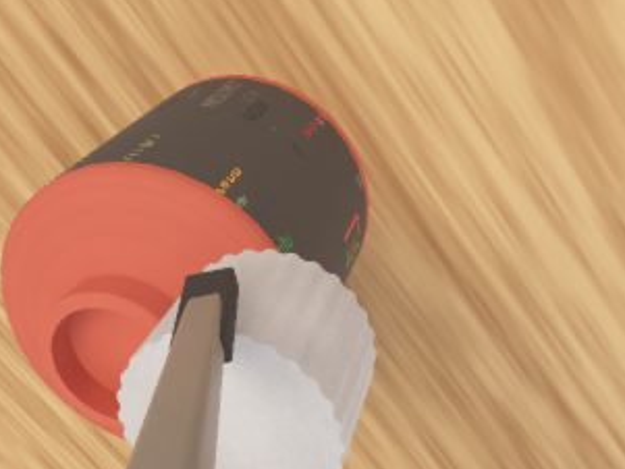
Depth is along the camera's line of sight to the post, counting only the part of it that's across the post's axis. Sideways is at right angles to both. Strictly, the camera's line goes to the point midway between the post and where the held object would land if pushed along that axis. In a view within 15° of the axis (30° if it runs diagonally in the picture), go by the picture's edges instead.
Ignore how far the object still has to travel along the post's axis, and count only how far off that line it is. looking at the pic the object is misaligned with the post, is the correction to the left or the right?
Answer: to the left
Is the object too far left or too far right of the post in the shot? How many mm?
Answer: Right, 26.6 mm
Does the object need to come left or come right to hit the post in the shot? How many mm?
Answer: Left, 26.6 mm
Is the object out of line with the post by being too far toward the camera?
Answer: Yes
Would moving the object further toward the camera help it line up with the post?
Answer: No
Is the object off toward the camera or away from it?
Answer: toward
